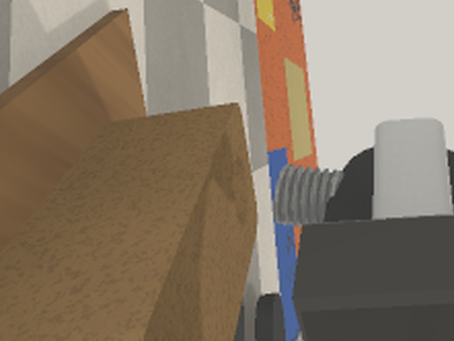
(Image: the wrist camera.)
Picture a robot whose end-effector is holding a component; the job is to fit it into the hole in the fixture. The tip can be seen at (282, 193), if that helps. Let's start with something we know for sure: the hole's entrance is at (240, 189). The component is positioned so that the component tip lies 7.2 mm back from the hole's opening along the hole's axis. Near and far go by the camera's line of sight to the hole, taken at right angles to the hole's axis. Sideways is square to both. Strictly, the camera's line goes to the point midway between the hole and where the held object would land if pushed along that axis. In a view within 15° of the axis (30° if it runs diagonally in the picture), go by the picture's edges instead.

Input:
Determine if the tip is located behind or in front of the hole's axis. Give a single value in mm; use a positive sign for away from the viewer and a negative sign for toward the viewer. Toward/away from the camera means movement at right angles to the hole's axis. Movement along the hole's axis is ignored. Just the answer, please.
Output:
0
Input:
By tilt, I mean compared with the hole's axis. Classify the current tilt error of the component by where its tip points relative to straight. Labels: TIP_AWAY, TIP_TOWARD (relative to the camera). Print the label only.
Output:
TIP_AWAY
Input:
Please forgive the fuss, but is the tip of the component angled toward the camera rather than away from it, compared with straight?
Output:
No
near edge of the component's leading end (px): (273, 193)
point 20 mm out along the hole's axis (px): (352, 171)
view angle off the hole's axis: 78°
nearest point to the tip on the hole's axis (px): (281, 183)
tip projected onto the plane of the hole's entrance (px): (241, 200)
